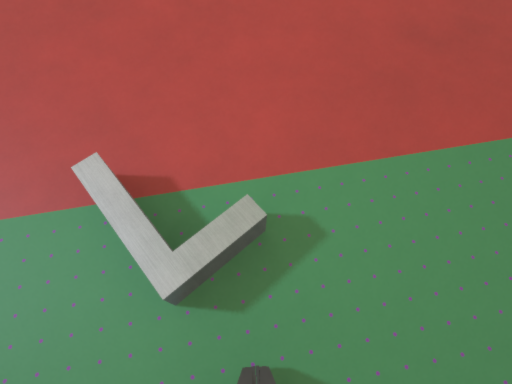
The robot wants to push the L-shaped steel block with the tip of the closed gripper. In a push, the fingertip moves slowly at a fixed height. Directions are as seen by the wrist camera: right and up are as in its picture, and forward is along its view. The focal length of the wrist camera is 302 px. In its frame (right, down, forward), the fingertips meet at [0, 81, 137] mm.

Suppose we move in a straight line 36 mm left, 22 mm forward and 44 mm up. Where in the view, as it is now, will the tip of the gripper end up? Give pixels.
[186, 263]

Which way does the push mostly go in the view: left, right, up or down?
up

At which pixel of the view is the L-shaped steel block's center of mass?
[164, 230]

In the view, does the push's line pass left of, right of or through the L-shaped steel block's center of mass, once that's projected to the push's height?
Through it

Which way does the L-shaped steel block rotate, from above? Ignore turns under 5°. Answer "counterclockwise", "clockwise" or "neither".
neither
